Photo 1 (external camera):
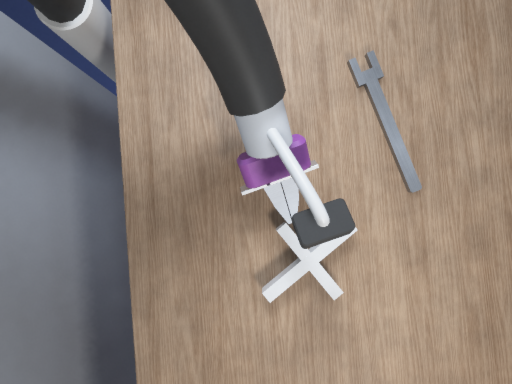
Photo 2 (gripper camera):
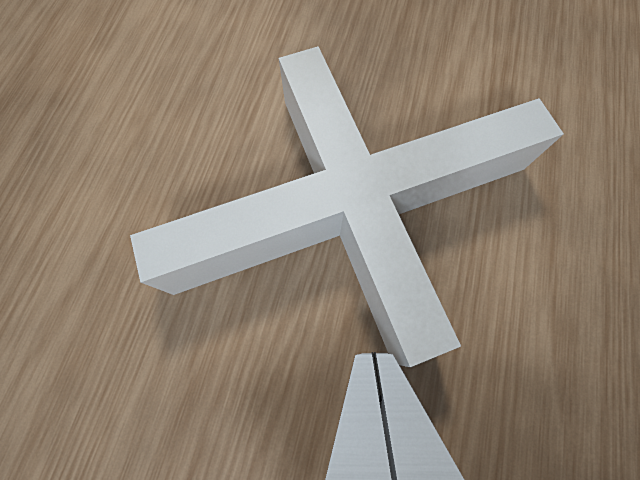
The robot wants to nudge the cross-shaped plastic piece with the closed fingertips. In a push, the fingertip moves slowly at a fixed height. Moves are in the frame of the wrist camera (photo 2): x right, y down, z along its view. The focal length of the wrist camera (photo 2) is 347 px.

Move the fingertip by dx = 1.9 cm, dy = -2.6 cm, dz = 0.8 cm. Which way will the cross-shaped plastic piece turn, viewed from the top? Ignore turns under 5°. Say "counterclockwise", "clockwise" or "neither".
counterclockwise
